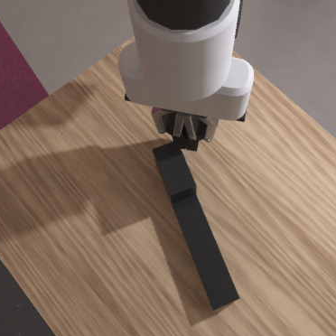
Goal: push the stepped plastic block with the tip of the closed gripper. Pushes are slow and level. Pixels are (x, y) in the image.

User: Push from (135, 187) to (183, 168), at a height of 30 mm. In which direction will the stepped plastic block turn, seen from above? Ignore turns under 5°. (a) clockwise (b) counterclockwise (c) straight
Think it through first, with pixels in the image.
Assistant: In the image, it goes mostly right.
The center of mass is at (187, 206).
The push's line passes above the center of mass.
Pushing right, above the center of mass, turns it clockwise.
Answer: a
